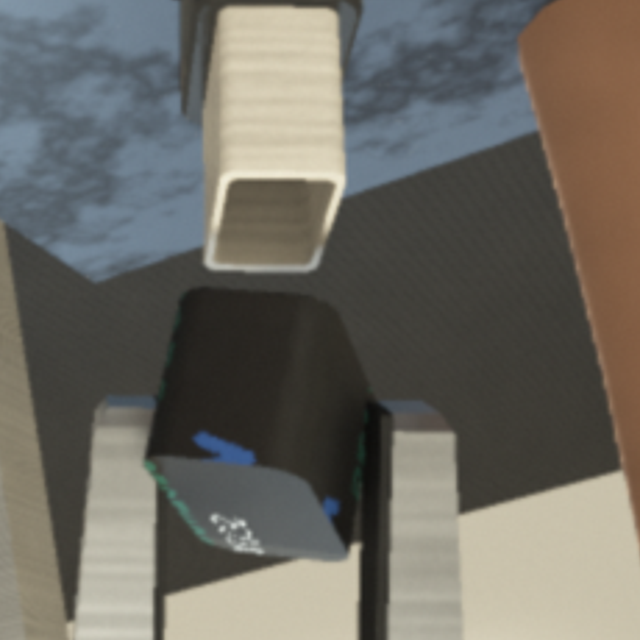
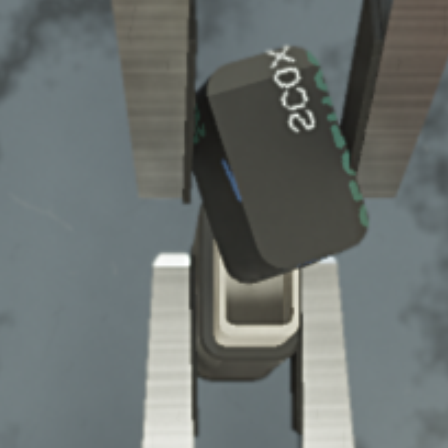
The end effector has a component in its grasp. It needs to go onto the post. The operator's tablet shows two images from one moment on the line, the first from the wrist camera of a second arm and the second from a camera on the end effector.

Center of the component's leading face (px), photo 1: (281, 348)
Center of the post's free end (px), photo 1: (271, 224)
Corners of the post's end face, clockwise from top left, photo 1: (222, 170), (348, 172), (315, 271), (203, 269)
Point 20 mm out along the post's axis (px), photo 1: (277, 431)
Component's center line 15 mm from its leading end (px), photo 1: (252, 498)
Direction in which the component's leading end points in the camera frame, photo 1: [0.21, -0.89, 0.41]
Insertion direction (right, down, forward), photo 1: [0.01, -0.91, 0.41]
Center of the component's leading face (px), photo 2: (251, 182)
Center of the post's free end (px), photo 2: (259, 256)
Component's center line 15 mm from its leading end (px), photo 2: (285, 159)
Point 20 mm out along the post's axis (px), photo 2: (271, 232)
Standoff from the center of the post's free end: 9.0 mm
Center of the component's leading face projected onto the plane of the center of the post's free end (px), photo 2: (247, 195)
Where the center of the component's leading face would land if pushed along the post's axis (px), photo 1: (278, 261)
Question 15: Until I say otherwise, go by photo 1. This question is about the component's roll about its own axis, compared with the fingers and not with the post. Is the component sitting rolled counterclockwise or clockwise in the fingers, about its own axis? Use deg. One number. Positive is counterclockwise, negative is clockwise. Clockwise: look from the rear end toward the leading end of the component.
+19
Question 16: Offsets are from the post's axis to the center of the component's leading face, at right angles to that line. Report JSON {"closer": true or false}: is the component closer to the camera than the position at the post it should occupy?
{"closer": false}
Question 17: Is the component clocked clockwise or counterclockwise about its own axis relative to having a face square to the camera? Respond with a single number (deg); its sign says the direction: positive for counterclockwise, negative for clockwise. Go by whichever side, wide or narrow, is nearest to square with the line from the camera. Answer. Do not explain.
+16
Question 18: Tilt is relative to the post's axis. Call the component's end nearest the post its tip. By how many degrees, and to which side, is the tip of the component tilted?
12° to the right
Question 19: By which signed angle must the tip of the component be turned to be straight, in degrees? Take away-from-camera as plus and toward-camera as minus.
-2°
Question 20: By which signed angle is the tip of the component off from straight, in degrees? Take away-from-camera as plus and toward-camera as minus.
+2°
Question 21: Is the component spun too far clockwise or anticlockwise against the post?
anticlockwise
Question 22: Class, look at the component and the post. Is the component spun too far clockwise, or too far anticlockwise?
anticlockwise
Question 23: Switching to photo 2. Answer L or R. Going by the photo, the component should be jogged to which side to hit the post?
R
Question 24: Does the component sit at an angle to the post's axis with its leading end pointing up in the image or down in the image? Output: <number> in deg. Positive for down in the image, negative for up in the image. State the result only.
-1
